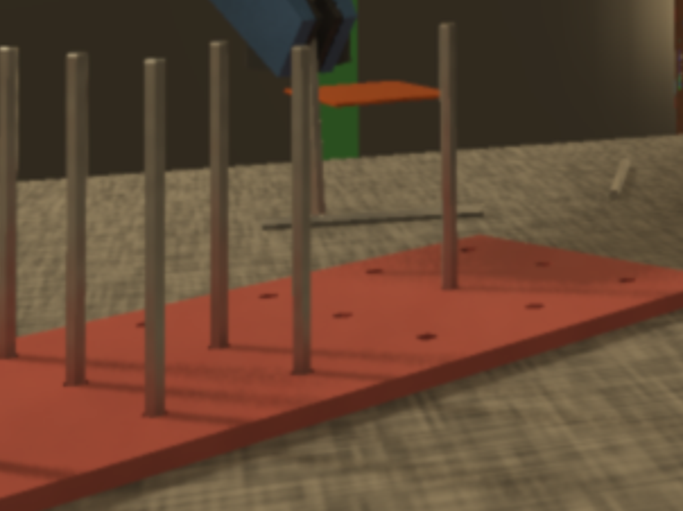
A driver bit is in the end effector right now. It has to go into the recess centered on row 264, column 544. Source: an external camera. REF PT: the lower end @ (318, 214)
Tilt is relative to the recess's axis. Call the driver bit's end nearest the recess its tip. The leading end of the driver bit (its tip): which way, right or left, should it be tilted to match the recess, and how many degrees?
Left, 3°

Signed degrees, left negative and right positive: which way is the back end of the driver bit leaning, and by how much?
-3°

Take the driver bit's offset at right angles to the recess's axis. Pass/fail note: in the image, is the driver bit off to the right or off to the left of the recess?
Off to the left

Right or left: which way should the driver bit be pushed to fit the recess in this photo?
It should be pushed to the right.

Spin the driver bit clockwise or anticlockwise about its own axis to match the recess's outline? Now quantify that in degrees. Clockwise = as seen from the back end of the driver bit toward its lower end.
Can't tell exactly from this view: probably between 26 deg clockwise and 40 deg anticlockwise. I'd look again from closer, or from another side.

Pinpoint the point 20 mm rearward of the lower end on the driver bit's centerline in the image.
(313, 112)

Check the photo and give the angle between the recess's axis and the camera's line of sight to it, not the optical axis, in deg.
78

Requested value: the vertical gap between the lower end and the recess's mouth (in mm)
11

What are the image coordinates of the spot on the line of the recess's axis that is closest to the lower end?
(543, 207)

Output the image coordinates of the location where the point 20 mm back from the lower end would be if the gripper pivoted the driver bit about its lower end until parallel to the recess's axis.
(318, 113)

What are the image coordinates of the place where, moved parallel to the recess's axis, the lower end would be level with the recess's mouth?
(319, 272)
